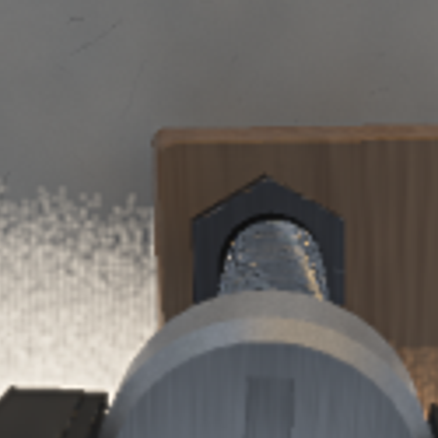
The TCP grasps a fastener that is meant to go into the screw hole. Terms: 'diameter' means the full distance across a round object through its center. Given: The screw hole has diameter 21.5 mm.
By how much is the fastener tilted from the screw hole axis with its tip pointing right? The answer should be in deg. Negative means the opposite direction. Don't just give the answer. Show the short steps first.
Tip at (273, 266)
50 mm back along its center line: (271, 336)
If it were straight, that would be at (314, 317)
The difference has a component of 42.3 px left
At about 6.19 px/mm, that's 42.3 / 6.19 = 6.8 mm
Its rear end leans asin(6.8 / 50) = 8° that way, so its tip points right
Answer: 8
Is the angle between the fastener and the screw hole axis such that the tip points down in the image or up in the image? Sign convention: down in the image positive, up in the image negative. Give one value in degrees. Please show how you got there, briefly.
Tip at (273, 266)
50 mm back along its center line: (271, 336)
If it were straight, that would be at (314, 317)
The difference has a component of 19.1 px down in the image
At about 6.11 px/mm, that's 19.1 / 6.11 = 3.1 mm
Its rear end leans asin(3.1 / 50) = 4° that way, so its tip points up in the image
Answer: -4
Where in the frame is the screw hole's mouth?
(270, 264)
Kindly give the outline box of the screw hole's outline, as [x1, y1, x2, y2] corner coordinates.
[219, 213, 321, 315]
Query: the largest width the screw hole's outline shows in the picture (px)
104 px
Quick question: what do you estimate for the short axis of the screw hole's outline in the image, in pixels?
101 px
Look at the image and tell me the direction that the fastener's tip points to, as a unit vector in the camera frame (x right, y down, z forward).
[0.00, -0.24, 0.97]
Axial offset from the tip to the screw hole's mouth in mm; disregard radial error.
Unclear when looking along the axis: roughly 0 to 6 mm. A look from the side would help.
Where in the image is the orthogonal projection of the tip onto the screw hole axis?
(272, 266)
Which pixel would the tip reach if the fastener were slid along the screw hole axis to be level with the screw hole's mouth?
(272, 264)
